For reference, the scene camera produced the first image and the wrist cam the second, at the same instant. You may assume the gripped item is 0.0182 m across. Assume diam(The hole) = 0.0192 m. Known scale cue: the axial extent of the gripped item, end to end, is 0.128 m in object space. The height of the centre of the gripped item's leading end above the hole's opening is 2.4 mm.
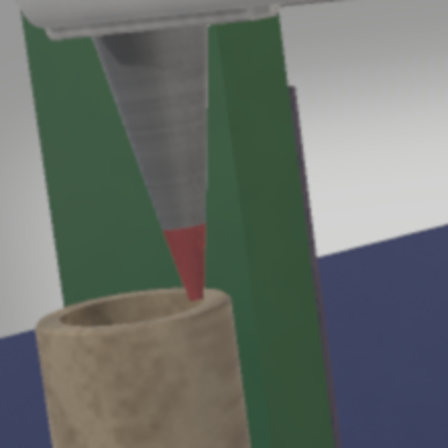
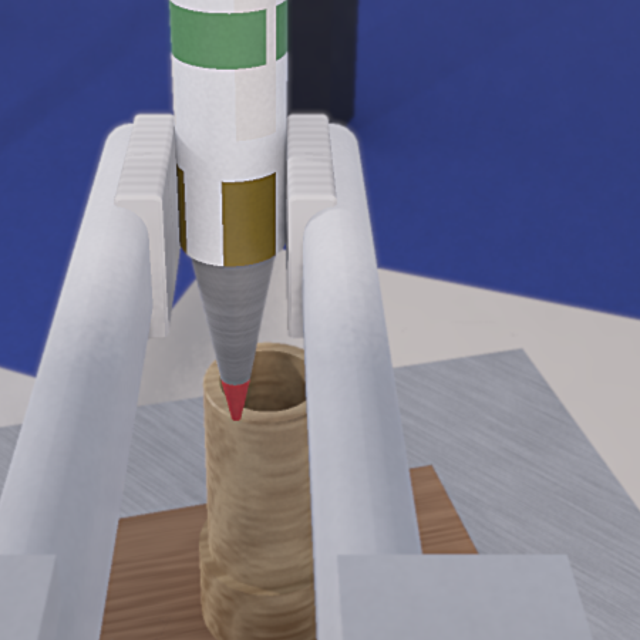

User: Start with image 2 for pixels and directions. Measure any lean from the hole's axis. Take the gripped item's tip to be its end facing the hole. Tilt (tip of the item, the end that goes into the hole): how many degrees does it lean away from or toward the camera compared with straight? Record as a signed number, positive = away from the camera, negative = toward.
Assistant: -2°
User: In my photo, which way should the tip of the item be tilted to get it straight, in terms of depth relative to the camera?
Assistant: Away from the camera
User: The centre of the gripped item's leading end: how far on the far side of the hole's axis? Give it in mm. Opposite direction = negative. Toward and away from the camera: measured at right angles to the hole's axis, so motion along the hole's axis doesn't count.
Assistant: -14.1
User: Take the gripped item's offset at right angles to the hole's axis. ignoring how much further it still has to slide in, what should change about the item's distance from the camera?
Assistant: make it farther
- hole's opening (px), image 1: (132, 309)
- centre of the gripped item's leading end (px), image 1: (196, 299)
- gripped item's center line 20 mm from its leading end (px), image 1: (169, 141)
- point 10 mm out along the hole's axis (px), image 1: (122, 234)
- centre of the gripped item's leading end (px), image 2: (236, 418)
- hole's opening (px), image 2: (268, 380)
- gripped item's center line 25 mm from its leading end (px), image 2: (234, 303)
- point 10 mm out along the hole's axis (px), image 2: (268, 338)
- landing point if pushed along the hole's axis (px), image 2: (236, 428)
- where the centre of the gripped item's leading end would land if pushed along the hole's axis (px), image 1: (199, 318)
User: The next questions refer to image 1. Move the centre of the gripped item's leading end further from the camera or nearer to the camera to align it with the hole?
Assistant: further
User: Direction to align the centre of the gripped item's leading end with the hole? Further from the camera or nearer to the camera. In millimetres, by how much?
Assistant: 13.0 mm further
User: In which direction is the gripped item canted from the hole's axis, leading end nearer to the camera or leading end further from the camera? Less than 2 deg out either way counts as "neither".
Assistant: neither
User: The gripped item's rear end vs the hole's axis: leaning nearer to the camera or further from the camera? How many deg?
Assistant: 1 deg further
